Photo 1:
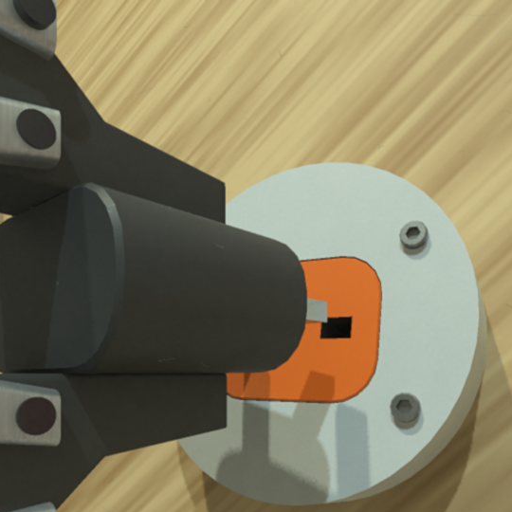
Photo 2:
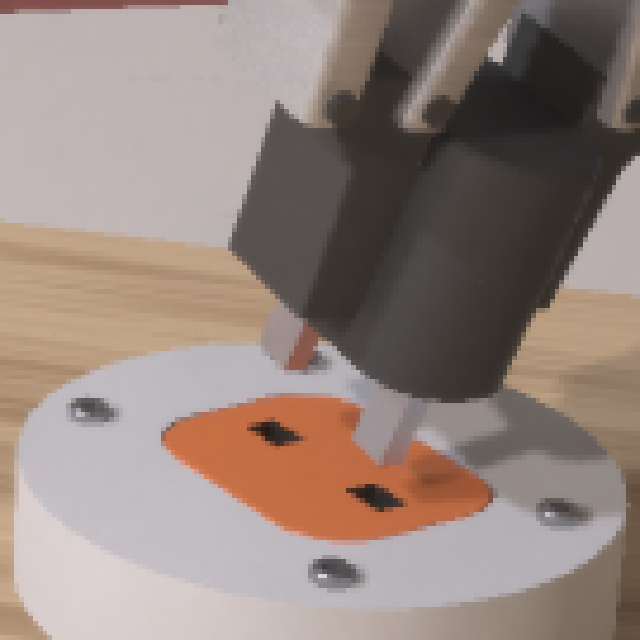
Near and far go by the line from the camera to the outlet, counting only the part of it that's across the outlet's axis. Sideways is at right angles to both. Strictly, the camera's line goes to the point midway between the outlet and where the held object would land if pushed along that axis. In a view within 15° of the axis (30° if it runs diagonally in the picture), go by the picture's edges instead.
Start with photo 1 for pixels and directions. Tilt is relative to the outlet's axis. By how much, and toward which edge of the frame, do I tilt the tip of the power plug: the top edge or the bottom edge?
16° toward the bottom edge
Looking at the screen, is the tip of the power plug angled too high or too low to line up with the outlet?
Too high
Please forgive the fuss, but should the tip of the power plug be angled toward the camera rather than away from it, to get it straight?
No
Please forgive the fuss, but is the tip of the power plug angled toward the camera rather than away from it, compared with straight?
Yes
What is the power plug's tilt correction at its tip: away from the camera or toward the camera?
The tip needs 6° away from the camera.
